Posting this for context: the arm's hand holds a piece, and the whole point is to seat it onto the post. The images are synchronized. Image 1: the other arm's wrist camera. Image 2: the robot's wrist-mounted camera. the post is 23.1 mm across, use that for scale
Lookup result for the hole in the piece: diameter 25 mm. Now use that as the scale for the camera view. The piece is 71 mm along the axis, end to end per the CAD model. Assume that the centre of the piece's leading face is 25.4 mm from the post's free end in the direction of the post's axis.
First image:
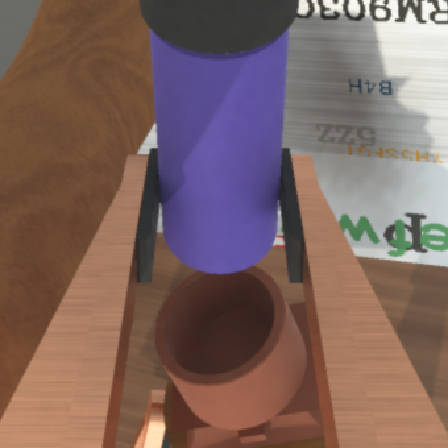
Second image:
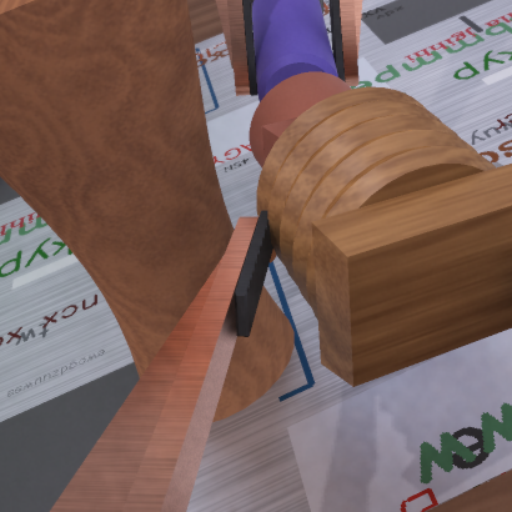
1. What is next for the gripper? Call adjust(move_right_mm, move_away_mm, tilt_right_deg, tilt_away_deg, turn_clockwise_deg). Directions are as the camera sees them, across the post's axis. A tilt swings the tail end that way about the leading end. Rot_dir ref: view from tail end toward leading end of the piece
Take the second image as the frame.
adjust(-0.1, 4.5, -18, 1, 0)
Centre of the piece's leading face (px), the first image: [218, 320]
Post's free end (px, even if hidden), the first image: [219, 229]
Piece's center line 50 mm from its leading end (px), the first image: [280, 435]
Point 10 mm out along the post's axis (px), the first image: [219, 259]
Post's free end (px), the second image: [299, 93]
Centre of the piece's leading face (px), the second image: [305, 126]
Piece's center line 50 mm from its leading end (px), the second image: [397, 231]
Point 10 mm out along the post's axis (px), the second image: [302, 111]
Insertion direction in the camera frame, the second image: [-0.13, -0.44, 0.89]
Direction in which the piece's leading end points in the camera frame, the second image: [-0.42, -0.37, 0.83]
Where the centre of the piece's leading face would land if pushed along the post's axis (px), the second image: [297, 79]
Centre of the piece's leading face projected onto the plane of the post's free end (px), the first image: [218, 248]
